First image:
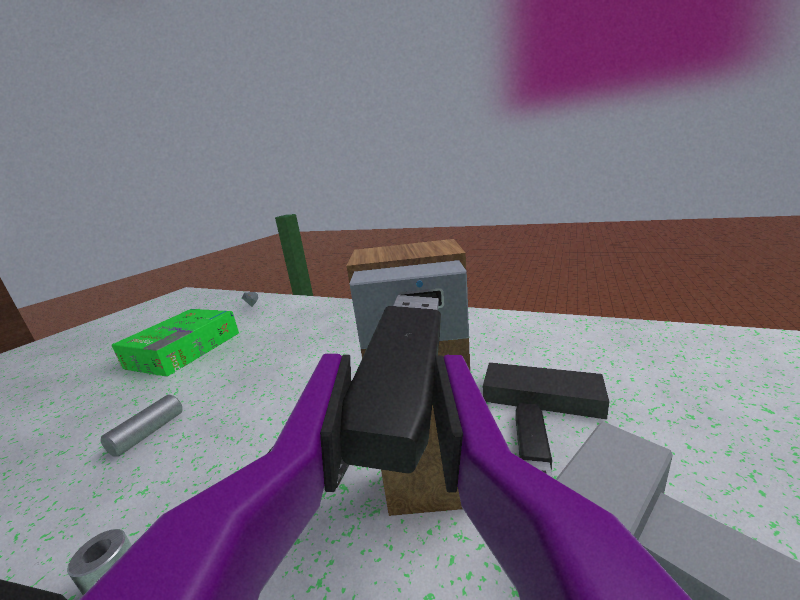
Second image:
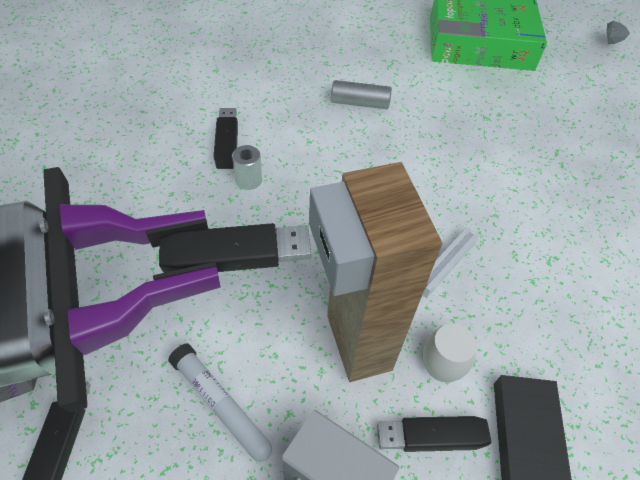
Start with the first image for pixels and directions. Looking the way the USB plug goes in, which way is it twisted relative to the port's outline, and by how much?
Clockwise, 7°

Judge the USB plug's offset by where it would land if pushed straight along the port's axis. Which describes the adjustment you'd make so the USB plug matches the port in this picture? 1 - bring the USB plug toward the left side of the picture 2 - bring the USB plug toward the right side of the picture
2

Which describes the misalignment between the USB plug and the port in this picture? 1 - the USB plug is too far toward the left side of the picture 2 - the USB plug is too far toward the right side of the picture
1

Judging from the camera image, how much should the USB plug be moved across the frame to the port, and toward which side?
1.2 mm toward the right

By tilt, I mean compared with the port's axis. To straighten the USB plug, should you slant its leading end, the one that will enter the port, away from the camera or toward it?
away

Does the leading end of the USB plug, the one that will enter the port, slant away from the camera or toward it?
toward

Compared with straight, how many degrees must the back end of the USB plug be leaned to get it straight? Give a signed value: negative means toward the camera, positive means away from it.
-2°

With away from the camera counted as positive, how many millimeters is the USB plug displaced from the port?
-1.3 mm

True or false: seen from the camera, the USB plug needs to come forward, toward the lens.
False

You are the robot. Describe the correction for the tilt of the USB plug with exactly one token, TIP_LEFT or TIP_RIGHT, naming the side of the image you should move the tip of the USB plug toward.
TIP_LEFT

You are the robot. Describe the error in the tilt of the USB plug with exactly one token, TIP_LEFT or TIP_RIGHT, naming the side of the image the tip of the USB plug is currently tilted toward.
TIP_RIGHT

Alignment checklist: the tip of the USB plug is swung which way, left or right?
right
